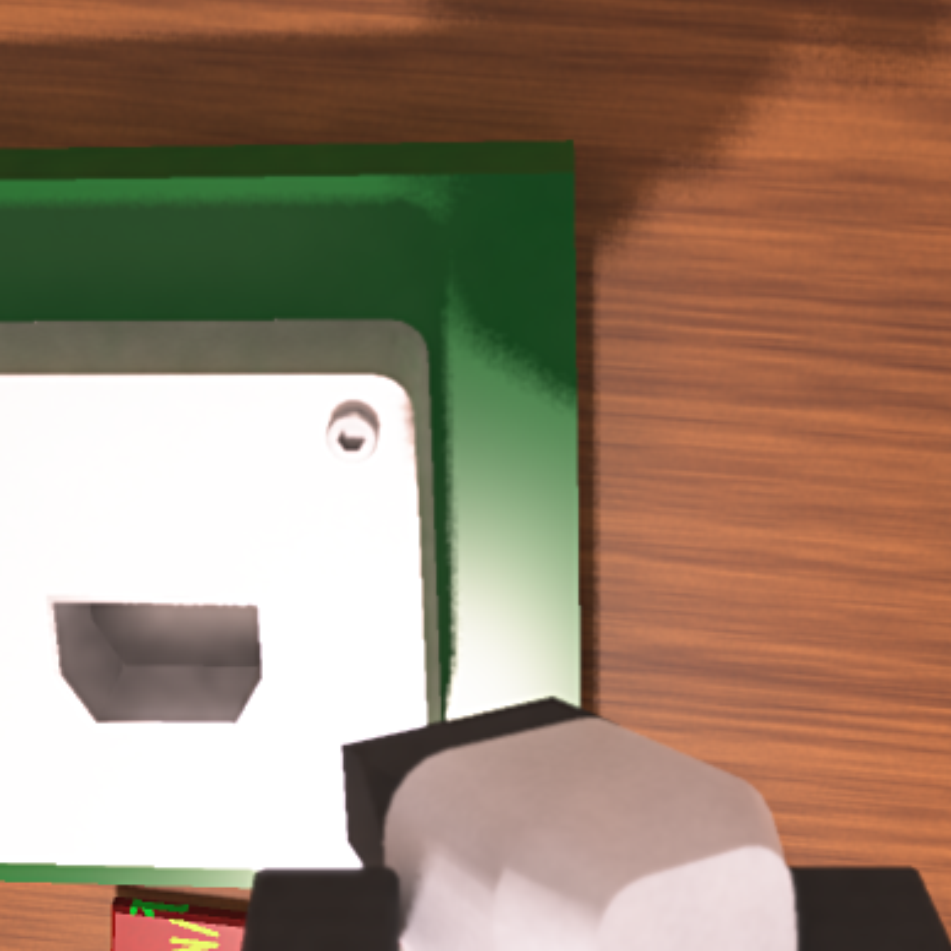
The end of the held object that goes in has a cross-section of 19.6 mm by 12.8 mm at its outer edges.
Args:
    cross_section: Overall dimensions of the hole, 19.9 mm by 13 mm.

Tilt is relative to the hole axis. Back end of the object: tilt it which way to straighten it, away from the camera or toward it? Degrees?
Away from the camera, 27°
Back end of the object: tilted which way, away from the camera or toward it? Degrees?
Toward the camera, 27°
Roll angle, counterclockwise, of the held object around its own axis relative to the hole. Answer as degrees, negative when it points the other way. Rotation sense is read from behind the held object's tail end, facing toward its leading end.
-2
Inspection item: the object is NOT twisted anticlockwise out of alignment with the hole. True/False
True
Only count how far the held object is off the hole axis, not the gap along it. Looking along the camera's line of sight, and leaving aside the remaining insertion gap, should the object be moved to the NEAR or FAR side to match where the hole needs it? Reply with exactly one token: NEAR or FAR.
FAR
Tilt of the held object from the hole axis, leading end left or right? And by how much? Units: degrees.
left, 26 deg
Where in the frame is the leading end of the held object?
(453, 796)
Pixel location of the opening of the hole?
(160, 663)
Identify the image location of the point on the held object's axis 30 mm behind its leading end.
(673, 930)
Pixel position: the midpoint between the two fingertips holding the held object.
(585, 909)
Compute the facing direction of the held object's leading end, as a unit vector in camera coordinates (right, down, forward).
[-0.46, 0.05, 0.89]
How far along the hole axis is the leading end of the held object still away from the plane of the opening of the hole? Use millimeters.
20.3 mm
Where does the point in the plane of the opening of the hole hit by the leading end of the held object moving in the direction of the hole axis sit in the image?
(468, 662)
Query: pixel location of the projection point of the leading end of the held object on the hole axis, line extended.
(98, 795)
